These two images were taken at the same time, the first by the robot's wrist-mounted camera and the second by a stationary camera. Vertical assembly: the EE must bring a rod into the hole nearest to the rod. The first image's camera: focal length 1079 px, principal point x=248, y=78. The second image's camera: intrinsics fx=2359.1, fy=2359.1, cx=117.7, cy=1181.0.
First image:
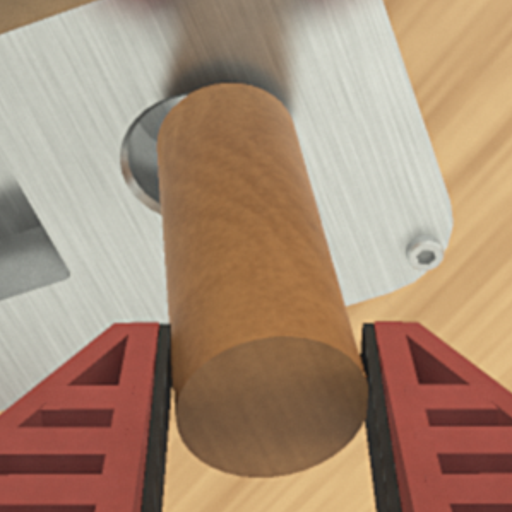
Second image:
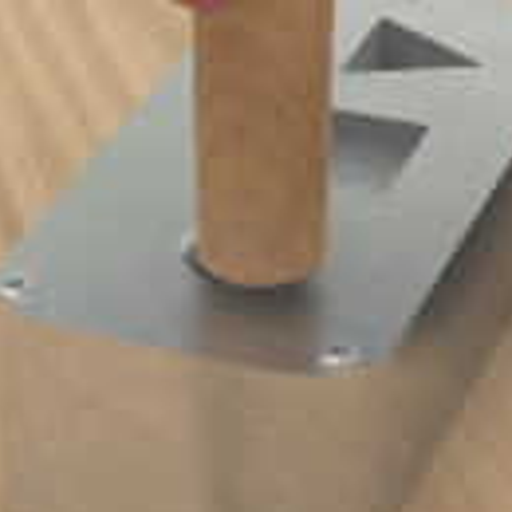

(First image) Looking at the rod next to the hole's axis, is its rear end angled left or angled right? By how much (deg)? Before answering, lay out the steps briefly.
Tip at x=227, y=144
30 mm back along its center line: x=255, y=304
If it were straight, that would be at x=234, y=305
The difference has a component of 20.9 px right
At about 9.95 px/mm, that's 20.9 / 9.95 = 2.1 mm
Its rear end leans asin(2.1 / 30) = 4° that way, so its tip points left
So: Right, 4°
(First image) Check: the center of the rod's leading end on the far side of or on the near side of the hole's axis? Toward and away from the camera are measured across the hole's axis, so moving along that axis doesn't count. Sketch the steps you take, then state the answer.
The first image: tip at x=227, y=144, hole at x=198, y=159
The second image: tip at x=260, y=250, hole at x=252, y=251
Let g be the gap along the axis, d the offset away from the first image's camera, and s the offset to the right in the first image
s ≈ 3.7 mm
In the first image it looks -2.0 mm out along the axis: 0.55 g + 0.83 d - 0.02 s = -2.0
In the second image it looks 0.2 mm out along the axis: 0.89 g + 0.28 d - 0.36 s = 0.2
Solving: g = 3.1 mm, d = -4.4 mm
So: Near side
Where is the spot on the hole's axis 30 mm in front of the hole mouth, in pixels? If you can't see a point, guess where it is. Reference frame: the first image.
x=198, y=318
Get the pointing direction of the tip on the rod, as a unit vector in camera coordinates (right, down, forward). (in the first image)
[-0.11, -0.49, 0.87]
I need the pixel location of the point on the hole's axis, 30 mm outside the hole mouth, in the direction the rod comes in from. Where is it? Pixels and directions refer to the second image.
x=264, y=25
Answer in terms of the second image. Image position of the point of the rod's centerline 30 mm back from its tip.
x=263, y=24
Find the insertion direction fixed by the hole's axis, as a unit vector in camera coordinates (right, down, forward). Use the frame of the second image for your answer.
[-0.01, 0.66, 0.75]
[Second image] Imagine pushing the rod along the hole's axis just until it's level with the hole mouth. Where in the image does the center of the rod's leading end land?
x=259, y=272
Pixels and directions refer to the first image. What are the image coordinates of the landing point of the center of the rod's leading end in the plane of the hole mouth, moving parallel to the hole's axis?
x=226, y=131
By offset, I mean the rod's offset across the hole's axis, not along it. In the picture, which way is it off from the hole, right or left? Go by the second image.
right
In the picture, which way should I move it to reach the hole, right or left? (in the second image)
left
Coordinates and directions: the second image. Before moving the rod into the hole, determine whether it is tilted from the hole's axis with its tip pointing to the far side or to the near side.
Far side
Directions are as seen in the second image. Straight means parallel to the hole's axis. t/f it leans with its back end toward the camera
true
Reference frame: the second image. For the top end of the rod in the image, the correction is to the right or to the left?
right
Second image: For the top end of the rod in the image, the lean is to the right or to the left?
left
